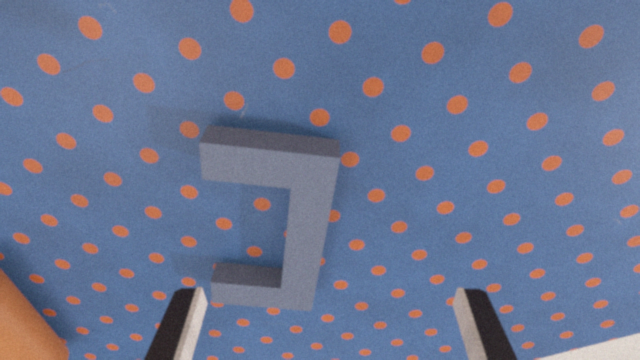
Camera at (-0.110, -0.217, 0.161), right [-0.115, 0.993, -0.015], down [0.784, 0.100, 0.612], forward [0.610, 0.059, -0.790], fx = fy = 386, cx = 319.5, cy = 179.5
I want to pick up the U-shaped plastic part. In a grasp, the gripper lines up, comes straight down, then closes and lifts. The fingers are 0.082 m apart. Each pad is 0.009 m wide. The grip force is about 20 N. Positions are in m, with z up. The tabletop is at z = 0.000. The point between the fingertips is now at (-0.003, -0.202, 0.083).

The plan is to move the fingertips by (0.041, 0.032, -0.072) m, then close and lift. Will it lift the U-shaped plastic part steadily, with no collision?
No

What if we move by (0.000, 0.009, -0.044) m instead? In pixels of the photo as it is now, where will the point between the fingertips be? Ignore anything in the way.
(349, 207)
